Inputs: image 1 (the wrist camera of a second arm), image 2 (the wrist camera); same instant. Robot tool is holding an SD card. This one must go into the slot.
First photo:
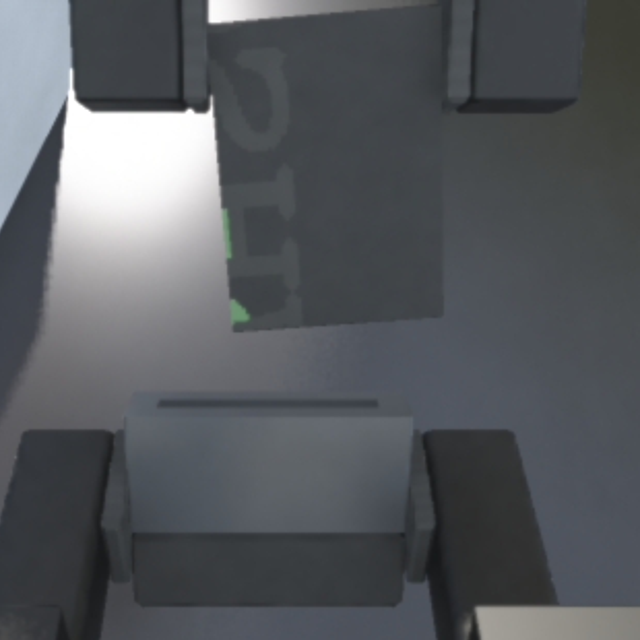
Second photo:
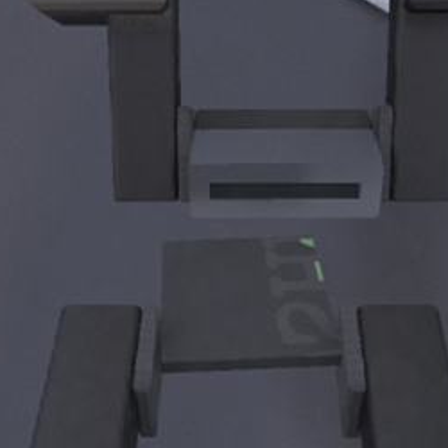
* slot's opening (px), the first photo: [268, 403]
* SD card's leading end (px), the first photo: [337, 323]
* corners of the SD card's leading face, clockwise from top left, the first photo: [233, 328], [440, 313], [443, 317], [232, 333]
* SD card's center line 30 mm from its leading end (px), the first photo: [323, 35]
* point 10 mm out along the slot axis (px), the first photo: [268, 315]
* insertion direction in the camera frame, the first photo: [0.00, 0.92, 0.38]
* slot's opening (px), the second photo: [285, 191]
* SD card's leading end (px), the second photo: [237, 243]
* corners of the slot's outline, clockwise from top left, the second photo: [209, 182], [361, 182], [360, 199], [210, 199]
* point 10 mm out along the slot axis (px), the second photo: [287, 220]
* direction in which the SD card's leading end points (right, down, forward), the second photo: [-0.06, -0.61, 0.79]
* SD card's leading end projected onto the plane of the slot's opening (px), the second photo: [237, 219]
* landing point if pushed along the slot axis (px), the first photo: [335, 390]
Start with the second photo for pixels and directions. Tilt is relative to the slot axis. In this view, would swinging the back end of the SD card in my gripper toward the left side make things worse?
No
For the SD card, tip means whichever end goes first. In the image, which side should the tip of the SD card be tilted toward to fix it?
Right
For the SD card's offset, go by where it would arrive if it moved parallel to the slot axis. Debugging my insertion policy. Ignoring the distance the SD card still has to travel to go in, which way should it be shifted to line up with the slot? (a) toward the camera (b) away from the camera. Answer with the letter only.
a
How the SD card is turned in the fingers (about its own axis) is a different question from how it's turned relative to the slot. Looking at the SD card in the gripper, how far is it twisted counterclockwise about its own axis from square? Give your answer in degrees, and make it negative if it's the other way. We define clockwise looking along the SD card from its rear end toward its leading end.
0
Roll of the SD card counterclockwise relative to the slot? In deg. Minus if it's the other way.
0
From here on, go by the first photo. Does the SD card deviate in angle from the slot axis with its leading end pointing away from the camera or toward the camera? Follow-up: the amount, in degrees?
away, 1°
